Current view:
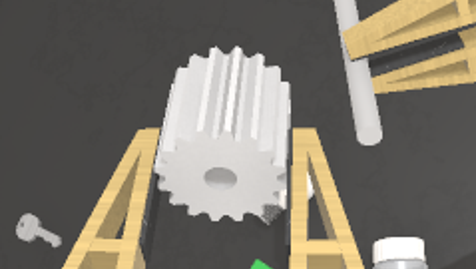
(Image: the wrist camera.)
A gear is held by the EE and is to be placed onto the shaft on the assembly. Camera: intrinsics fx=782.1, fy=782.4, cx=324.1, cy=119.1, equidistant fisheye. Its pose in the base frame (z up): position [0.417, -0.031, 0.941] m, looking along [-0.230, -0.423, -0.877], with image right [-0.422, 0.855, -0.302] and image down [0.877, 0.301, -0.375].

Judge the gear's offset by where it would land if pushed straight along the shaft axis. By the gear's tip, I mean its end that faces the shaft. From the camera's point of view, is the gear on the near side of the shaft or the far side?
The near side.
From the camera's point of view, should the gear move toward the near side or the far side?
Toward the far side.
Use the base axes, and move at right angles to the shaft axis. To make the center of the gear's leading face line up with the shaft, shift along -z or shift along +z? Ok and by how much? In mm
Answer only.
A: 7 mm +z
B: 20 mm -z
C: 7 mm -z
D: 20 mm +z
B
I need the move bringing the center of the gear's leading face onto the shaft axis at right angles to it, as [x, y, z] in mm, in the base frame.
[-5.9, 20.7, -20.1]
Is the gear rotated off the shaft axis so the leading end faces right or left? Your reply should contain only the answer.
right
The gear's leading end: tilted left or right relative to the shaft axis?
right
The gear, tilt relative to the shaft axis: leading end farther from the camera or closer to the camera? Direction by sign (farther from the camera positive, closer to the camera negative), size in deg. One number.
-2
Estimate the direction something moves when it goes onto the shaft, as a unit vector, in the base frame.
[-0.71, -0.58, -0.39]
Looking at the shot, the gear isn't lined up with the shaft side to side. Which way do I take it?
Right
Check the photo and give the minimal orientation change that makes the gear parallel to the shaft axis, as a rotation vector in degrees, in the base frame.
[-1, -1, 4]
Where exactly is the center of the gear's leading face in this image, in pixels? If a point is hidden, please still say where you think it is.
[231, 94]
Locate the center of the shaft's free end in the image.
[369, 136]
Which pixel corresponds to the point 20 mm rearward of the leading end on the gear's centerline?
[221, 173]
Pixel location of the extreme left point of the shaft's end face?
[357, 137]
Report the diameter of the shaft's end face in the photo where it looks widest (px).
26 px
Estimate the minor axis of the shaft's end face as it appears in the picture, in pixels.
19 px
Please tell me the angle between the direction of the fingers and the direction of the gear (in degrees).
1°
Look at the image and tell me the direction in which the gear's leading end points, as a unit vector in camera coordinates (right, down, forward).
[0.00, -0.68, 0.74]
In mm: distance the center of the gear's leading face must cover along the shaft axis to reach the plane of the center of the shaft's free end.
1 mm
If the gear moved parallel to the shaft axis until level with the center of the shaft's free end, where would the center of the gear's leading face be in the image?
[231, 90]
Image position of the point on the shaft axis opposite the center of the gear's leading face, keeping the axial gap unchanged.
[370, 139]
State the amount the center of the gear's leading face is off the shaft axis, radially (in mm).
29 mm
